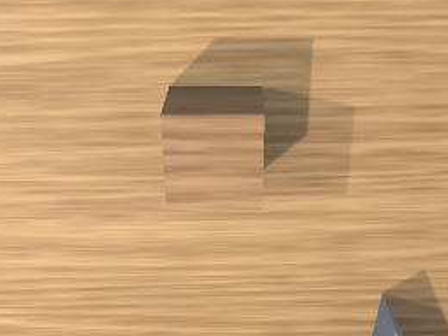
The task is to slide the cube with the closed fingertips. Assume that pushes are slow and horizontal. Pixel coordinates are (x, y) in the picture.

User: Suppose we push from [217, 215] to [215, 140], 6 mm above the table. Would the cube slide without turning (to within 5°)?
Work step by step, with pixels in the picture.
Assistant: In the picture, it goes mostly up.
The center of mass is at [214, 146]. Projected to the push's height, it's at [215, 136].
The push's line passes through the center of mass.
Pushing up, through the center of mass, slides it with almost no turn.
Answer: Yes.
